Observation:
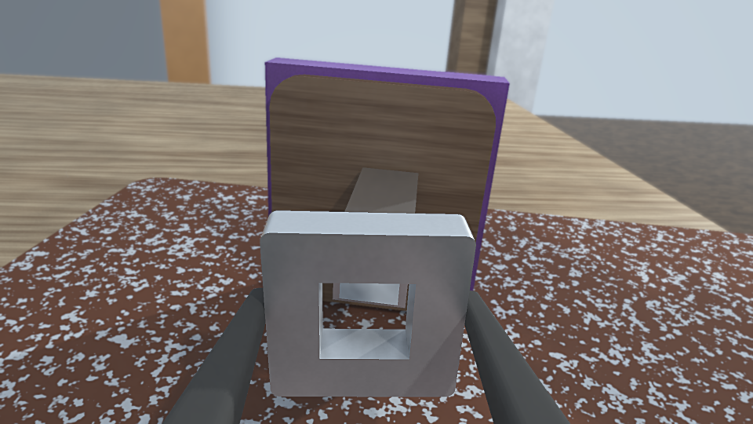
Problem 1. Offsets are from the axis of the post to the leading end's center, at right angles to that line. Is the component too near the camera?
Yes
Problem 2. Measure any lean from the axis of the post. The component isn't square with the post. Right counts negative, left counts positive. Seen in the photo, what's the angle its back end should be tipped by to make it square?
8°
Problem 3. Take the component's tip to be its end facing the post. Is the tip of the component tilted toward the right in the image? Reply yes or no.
no
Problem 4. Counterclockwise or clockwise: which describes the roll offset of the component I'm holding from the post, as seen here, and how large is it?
Counterclockwise, 2°.
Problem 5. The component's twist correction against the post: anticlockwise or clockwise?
The twist correction is clockwise.
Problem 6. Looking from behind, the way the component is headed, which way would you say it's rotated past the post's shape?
Counterclockwise.
